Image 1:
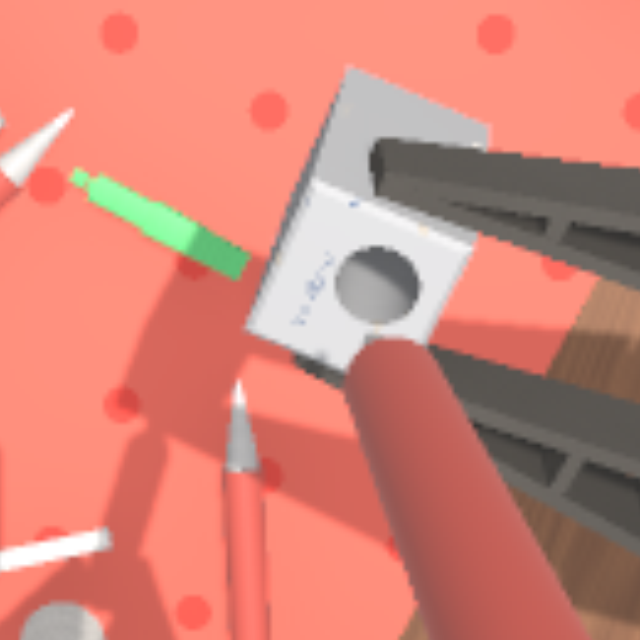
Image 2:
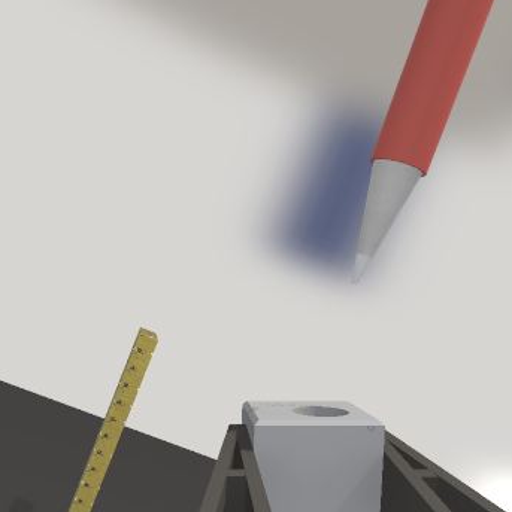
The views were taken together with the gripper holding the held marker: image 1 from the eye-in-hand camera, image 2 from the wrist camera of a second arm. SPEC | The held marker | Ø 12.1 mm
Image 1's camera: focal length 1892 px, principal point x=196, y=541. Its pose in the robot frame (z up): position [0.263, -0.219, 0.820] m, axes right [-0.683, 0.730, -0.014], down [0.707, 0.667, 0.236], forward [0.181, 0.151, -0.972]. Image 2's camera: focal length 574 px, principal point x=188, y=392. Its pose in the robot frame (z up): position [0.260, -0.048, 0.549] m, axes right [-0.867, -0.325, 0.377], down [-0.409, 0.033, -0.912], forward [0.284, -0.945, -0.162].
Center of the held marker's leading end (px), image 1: x=370, y=336
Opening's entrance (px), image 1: x=377, y=286
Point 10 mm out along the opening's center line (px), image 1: x=370, y=316
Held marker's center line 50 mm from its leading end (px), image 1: x=418, y=442
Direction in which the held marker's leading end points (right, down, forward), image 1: [-0.02, -0.34, 0.94]
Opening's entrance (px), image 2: x=320, y=411
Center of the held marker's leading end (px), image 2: x=354, y=283
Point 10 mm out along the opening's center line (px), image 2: x=321, y=368
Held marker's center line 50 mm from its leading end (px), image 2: x=443, y=45
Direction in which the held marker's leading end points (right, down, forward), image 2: [-0.29, 0.93, 0.24]
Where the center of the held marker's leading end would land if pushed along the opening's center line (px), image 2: x=348, y=410
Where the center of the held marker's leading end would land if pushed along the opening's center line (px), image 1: x=389, y=246
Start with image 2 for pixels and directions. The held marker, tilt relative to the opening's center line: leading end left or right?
Left
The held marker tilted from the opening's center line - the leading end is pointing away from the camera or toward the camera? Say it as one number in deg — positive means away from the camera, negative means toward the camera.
1
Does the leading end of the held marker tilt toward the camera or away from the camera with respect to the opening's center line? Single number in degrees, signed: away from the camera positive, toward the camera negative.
1
